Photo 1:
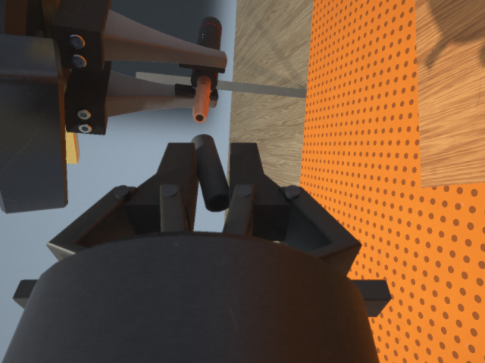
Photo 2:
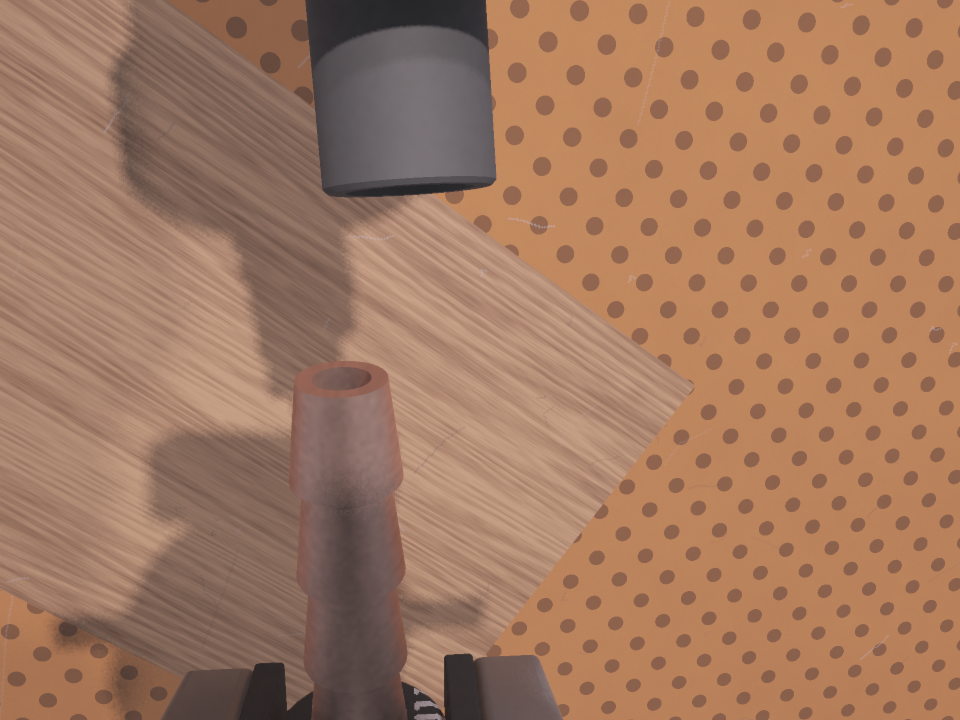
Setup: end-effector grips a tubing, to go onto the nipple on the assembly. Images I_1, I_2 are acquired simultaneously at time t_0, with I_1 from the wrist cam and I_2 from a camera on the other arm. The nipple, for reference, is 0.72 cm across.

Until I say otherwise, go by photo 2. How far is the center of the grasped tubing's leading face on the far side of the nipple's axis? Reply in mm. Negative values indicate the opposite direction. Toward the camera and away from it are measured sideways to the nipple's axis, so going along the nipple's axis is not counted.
+2.5
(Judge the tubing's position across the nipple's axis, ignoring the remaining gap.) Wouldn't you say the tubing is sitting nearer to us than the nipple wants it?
No
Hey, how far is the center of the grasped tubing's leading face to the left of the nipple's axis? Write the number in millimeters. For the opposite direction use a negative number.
-4.4
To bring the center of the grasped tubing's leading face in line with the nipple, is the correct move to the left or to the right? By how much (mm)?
Left, 4.4 mm
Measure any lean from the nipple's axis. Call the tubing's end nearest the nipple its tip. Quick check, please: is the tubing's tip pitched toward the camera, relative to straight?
Yes
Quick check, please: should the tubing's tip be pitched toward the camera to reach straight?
No
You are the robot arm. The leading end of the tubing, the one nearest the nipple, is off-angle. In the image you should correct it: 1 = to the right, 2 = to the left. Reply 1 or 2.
2
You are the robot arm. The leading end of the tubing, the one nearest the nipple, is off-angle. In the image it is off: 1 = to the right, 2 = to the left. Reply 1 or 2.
1
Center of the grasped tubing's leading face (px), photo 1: (202, 143)
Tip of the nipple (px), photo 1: (199, 118)
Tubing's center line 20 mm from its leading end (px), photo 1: (211, 176)
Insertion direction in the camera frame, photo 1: [0.00, -0.74, 0.68]
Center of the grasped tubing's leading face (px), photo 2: (410, 190)
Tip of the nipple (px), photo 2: (341, 378)
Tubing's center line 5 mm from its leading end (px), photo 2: (403, 101)
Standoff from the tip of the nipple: 10.7 mm
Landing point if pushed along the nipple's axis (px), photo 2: (413, 360)
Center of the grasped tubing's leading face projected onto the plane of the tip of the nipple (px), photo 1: (203, 126)
